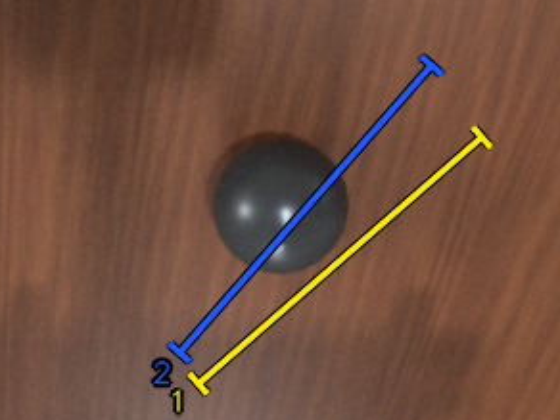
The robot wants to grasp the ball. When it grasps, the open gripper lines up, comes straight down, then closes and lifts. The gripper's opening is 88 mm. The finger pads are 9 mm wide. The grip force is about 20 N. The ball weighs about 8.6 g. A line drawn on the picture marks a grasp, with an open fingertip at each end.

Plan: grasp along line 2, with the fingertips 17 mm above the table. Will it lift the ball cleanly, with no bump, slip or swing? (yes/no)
yes
